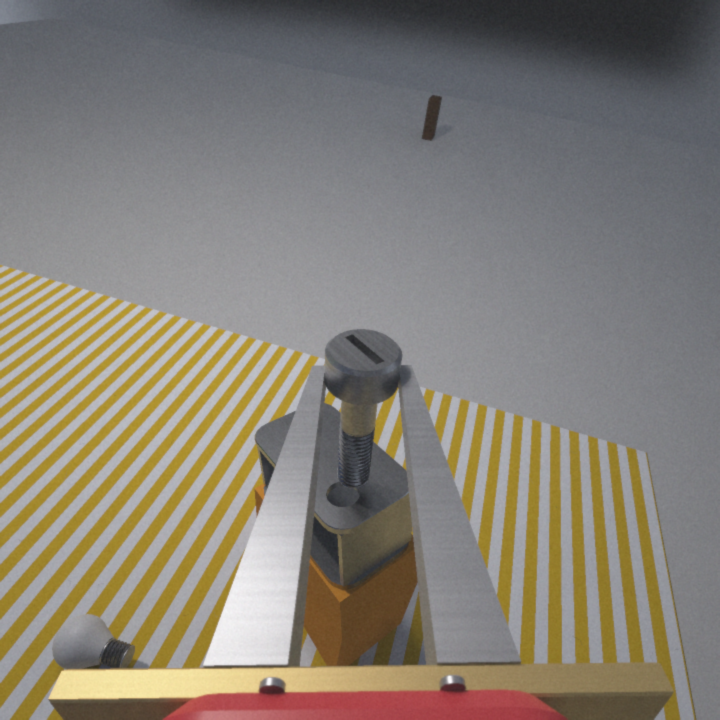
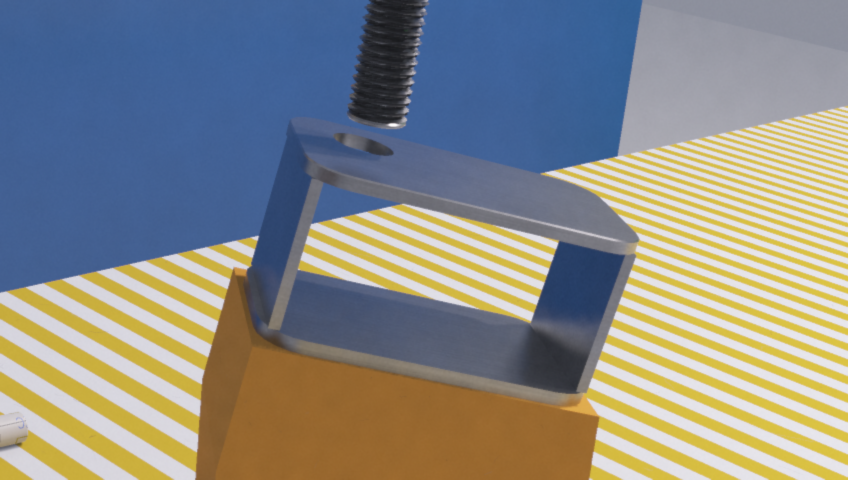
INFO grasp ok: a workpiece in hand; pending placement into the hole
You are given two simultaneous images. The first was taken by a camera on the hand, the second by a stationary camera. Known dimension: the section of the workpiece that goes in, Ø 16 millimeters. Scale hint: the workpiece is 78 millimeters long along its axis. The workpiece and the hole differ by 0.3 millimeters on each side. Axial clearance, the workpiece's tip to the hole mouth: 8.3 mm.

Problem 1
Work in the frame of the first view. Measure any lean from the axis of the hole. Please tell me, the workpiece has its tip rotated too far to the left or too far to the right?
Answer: Too far to the left.
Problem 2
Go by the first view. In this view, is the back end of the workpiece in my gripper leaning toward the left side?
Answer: No
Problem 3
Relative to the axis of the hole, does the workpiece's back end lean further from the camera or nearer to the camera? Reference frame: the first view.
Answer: Nearer
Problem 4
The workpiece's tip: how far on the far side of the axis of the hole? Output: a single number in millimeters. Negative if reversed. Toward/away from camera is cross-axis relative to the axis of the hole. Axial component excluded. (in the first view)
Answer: 3.3
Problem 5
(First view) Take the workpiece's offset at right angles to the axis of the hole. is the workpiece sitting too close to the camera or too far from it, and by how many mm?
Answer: too far from the camera, 3.3 mm
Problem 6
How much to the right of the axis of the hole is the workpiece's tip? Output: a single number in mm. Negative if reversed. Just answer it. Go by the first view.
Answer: 5.3
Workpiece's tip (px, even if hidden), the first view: [353, 476]
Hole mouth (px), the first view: [342, 493]
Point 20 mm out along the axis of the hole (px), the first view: [341, 464]
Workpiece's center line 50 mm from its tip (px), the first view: [359, 400]
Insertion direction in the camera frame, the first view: [0.00, 0.84, 0.54]
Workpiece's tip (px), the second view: [375, 120]
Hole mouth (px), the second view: [363, 144]
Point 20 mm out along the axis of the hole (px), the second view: [385, 71]
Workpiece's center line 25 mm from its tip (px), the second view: [393, 24]
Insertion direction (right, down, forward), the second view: [-0.29, 0.92, 0.27]
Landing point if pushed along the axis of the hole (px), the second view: [366, 150]
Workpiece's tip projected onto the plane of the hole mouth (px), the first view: [353, 488]
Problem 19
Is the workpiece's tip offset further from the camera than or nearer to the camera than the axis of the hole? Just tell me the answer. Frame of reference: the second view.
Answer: Nearer
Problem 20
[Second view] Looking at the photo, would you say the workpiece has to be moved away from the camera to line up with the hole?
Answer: Yes
